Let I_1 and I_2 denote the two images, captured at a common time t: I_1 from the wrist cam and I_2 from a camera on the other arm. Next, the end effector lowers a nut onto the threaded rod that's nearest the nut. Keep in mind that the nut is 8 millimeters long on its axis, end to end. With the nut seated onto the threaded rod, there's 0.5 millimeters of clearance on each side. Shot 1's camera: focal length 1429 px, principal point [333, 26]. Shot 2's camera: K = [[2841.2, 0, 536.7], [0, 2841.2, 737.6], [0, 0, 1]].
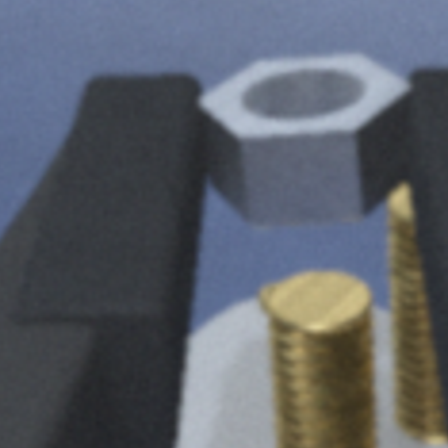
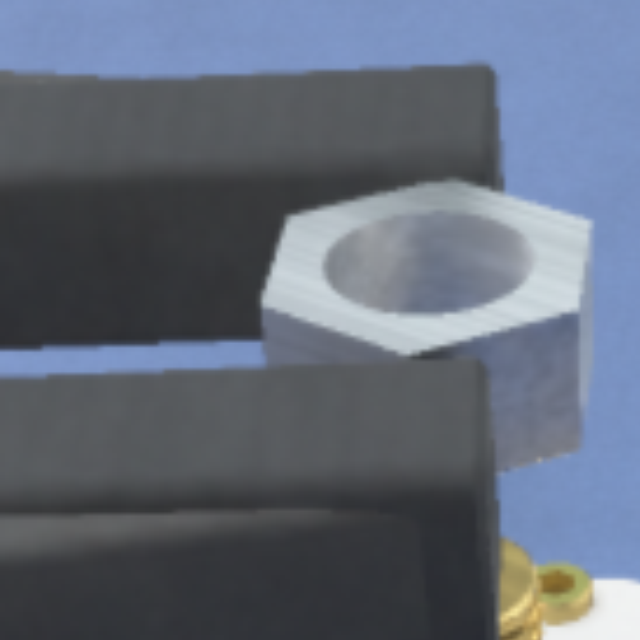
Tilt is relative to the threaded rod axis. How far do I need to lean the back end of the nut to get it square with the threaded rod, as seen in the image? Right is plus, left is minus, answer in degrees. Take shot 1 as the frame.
3°
